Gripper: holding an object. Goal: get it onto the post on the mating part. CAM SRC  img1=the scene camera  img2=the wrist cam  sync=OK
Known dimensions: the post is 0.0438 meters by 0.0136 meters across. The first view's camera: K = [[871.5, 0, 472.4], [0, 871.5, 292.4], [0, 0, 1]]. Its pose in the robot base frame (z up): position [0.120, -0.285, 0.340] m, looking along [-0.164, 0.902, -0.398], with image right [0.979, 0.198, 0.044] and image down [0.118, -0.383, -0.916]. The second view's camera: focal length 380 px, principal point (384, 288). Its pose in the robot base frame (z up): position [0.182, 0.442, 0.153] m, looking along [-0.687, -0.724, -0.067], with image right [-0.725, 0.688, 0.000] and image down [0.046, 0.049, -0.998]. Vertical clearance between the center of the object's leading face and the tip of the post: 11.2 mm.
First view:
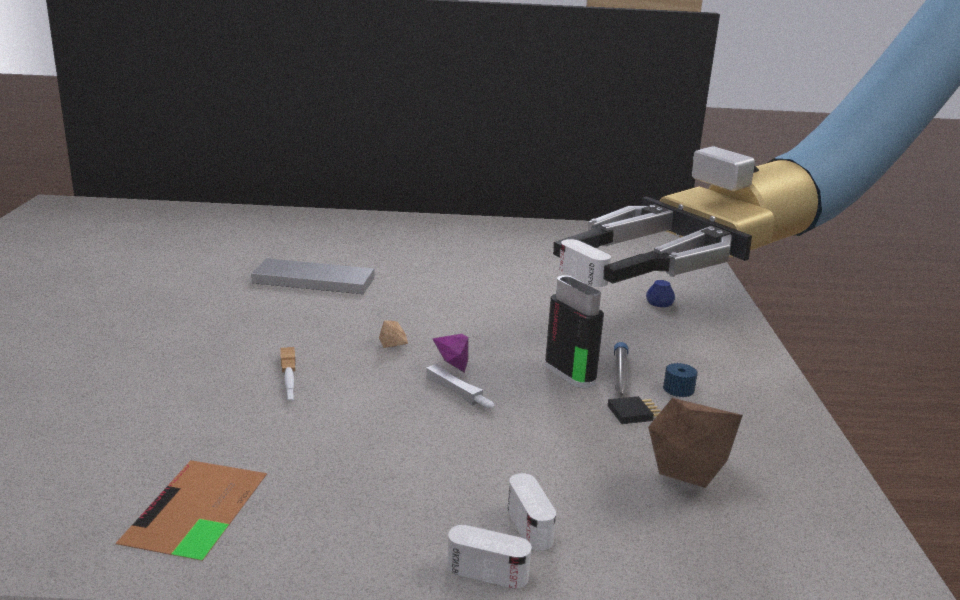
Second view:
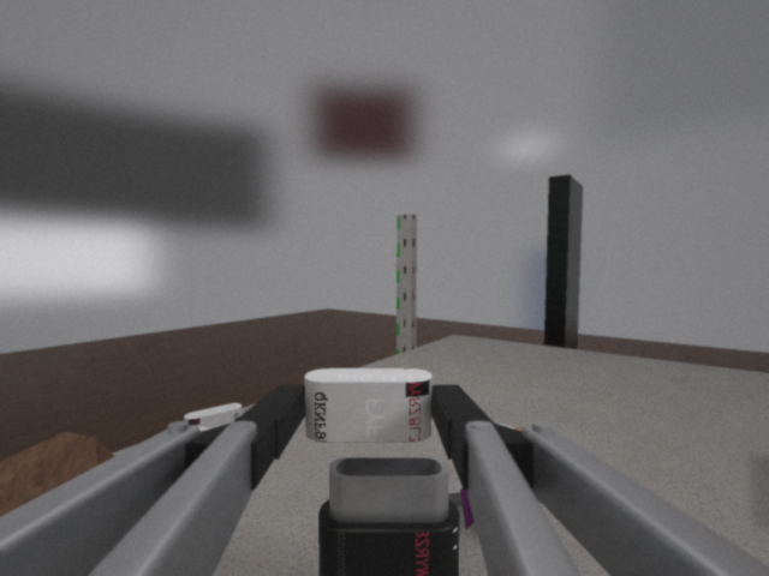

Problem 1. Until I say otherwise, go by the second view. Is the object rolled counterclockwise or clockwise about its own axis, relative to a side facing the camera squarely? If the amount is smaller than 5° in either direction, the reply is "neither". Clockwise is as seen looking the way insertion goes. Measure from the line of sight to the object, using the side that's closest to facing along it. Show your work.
Across its leading end, its midline runs from (306, 432) to (430, 432)
Square to the camera, that would run from (306, 433) to (430, 431)
So it's rolled about 2° clockwise
=> neither

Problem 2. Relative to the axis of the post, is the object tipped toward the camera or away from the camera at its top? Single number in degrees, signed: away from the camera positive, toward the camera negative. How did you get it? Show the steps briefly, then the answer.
If it were straight, the object would be seen about 65° from end-on
It's seen about 65° from end-on
Its top leans 65 - 65 = 0°
=> 0

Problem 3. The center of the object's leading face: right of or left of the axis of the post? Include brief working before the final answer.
Leading end at (368, 432), post at (388, 466)
Gap along the axis ≈ 11.2 mm
Pushed straight on, it lands at (368, 461)
Its miss has a component of 20.0 px left
Scale that way ≈ 2.69 px/mm
Offset = 20.0 / 2.69 = 7.4 mm
=> left

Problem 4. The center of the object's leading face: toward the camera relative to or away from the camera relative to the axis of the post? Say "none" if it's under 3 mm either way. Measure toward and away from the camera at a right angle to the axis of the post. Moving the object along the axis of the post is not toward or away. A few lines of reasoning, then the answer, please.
The second view: leading end at (368, 432), post at (388, 466)
The first view: leading end at (582, 276), post at (578, 285)
Let g be the gap along the axis, d the offset away from the second view's camera, and s the offset to the right in the second view
s ≈ -7.4 mm
In the second view it looks 11.6 mm out along the axis: 0.87 g + 0.49 d + 0.01 s = 11.6
In the first view it looks 7.3 mm out along the axis: 0.92 g - 0.27 d + 0.27 s = 7.3
Solving: g = 11.2 mm, d = 3.9 mm
=> away
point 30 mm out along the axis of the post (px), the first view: (582, 249)
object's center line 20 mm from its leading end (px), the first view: (585, 251)
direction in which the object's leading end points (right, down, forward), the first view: [-0.04, 0.92, 0.40]
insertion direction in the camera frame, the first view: [-0.04, 0.92, 0.40]
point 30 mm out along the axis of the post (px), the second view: (388, 386)
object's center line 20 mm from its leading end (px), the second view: (368, 379)
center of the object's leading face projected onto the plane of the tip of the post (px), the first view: (581, 289)
